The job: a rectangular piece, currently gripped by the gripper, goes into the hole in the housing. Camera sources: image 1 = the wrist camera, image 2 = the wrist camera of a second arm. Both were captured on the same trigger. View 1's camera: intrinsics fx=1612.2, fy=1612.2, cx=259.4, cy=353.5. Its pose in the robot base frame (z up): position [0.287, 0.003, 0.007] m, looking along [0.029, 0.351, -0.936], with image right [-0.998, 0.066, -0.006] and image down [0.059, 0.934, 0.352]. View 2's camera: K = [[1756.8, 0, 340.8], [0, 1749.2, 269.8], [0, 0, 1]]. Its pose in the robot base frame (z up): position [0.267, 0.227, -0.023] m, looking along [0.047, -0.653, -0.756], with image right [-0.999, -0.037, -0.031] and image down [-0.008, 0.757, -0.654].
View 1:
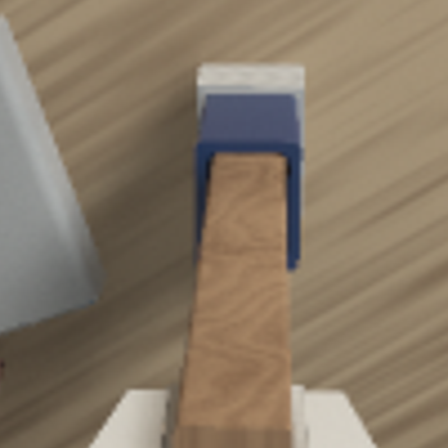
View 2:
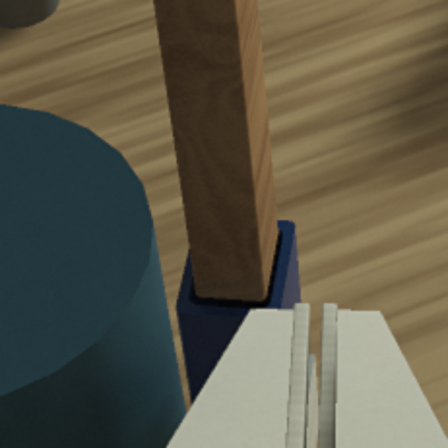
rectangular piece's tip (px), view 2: [237, 262]
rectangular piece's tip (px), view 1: [248, 203]
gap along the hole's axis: 0.2 mm
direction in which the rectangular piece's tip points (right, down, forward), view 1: [0.01, -0.35, 0.94]
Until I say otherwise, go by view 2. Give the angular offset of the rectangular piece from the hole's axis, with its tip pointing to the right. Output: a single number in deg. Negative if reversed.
0.1
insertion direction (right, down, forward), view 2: [0.03, 0.65, 0.76]
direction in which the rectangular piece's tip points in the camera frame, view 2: [0.03, 0.65, 0.76]
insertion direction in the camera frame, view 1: [0.01, -0.35, 0.94]
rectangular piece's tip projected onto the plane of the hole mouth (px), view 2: [237, 262]
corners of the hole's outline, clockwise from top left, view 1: [207, 153], [288, 155], [286, 258], [207, 257]
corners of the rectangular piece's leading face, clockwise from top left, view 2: [211, 224], [278, 228], [265, 301], [195, 296]
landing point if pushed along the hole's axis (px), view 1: [248, 203]
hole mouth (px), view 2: [236, 265]
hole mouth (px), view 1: [247, 207]
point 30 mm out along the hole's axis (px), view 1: [244, 272]
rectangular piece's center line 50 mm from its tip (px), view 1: [241, 322]
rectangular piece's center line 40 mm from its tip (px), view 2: [213, 53]
